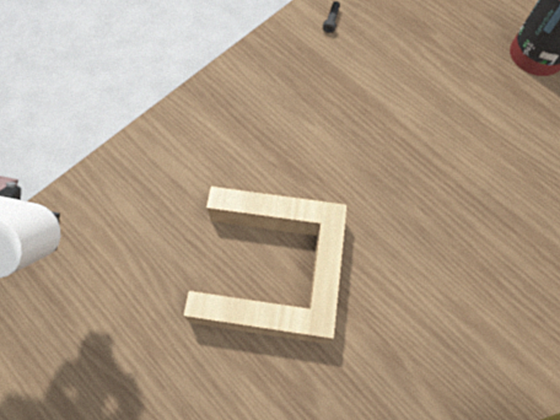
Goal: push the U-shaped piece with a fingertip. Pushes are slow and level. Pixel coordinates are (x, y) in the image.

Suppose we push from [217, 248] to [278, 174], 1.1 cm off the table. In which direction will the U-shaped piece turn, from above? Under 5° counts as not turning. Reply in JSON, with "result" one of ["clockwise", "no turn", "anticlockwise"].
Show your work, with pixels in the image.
In the image, it goes mostly up.
The center of mass is at [282, 265].
The push's line passes left of the center of mass.
Pushing up, left of the center of mass, turns it clockwise.
Answer: {"result": "clockwise"}
